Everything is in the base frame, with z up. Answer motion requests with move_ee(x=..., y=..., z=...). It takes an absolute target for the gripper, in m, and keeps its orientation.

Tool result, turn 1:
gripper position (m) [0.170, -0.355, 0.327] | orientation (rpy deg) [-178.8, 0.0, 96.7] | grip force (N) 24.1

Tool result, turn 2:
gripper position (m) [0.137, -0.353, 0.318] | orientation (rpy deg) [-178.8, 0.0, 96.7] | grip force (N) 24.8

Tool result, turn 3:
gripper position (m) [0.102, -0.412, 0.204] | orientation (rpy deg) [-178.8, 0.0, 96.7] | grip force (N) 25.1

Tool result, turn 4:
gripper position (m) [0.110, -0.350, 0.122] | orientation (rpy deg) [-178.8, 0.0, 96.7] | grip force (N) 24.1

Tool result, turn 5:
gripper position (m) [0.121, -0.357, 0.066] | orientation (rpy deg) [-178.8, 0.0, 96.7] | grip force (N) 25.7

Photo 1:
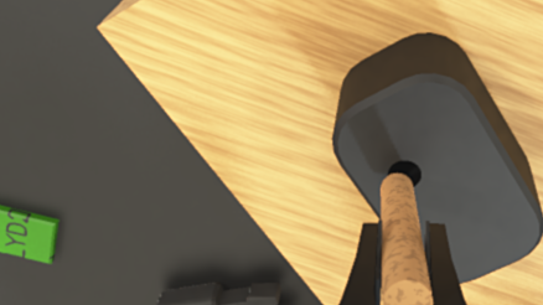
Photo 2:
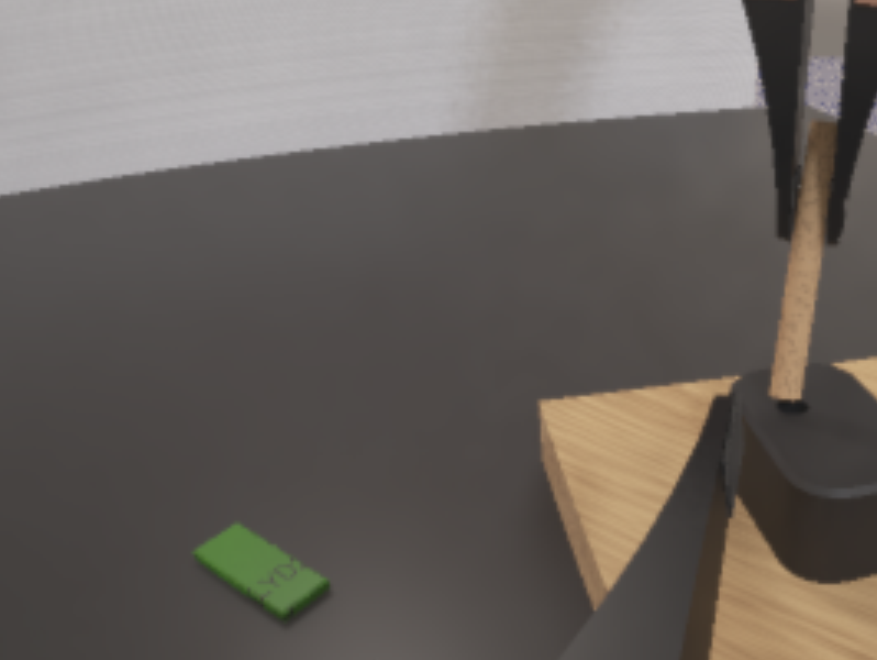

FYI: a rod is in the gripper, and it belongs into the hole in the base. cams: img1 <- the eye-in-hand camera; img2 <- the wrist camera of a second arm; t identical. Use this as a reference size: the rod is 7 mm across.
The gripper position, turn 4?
[0.110, -0.350, 0.122]
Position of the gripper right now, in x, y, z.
[0.121, -0.357, 0.066]
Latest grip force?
25.7 N
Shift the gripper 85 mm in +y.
move_ee(x=0.121, y=-0.272, z=0.066)
